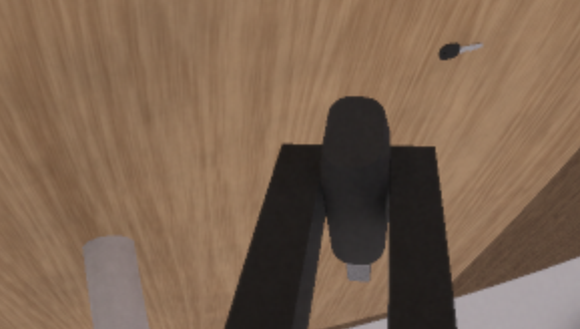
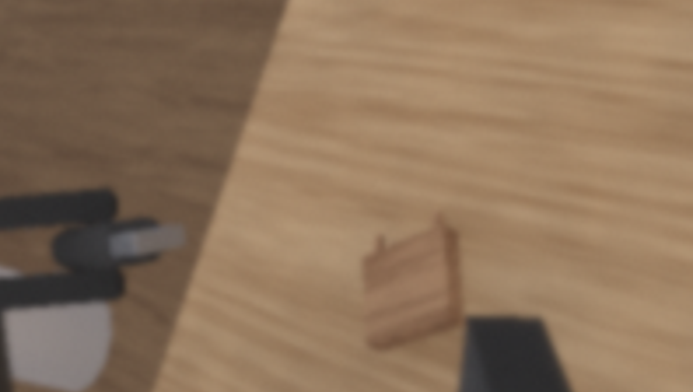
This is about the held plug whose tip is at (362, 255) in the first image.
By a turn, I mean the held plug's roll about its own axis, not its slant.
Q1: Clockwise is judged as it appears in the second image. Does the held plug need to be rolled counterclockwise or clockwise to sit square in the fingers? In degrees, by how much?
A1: 4.7° clockwise

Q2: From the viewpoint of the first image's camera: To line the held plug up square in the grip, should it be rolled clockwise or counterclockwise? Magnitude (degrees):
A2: 4.7° counterclockwise

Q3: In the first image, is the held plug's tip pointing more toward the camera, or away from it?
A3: Away
